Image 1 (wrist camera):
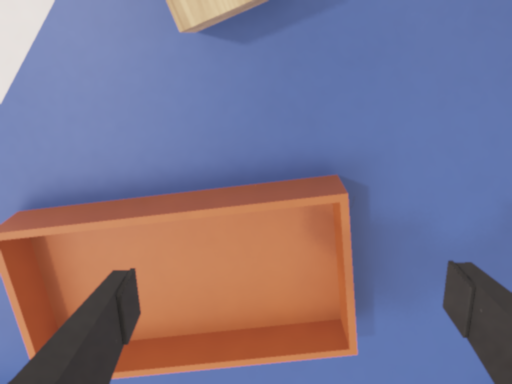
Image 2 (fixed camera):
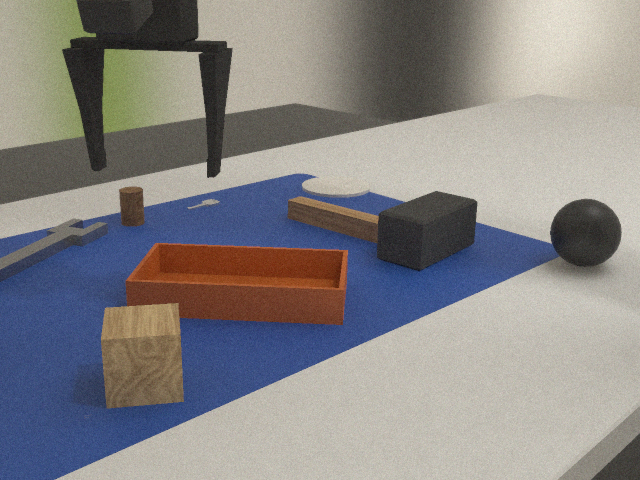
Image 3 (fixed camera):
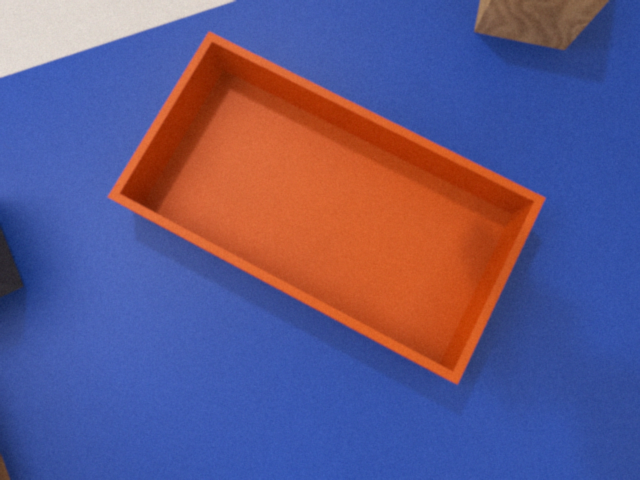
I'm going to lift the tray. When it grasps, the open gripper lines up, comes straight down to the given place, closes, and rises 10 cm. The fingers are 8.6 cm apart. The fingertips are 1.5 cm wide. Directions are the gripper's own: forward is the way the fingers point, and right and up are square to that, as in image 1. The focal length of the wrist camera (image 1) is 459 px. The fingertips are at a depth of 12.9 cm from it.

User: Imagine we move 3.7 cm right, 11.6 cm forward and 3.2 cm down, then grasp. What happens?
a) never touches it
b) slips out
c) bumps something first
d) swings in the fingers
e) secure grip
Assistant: e

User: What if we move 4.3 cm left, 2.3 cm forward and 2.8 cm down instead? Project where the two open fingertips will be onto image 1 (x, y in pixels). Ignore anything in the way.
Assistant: [40, 328] and [285, 323]

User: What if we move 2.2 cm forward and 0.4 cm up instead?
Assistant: [153, 243] and [419, 237]

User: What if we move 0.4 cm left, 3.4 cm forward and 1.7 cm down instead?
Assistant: [154, 281] and [390, 276]
